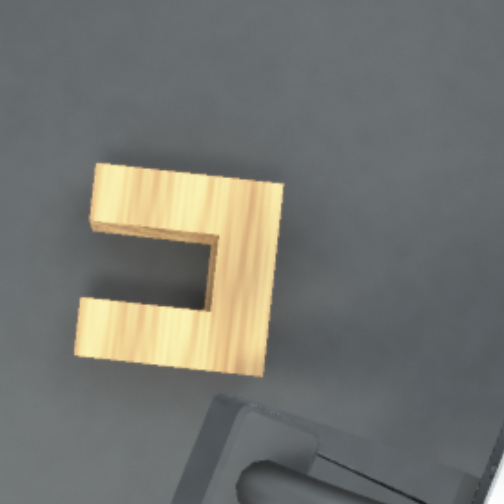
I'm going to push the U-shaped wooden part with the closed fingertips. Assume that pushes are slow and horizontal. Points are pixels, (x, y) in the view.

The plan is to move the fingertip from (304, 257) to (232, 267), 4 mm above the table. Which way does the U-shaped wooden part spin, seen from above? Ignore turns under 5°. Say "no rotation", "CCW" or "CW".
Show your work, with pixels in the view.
In the view, it goes mostly left.
The center of mass is at (187, 273).
The push's line passes through the center of mass.
Pushing left, through the center of mass, slides it with almost no turn.
Answer: no rotation
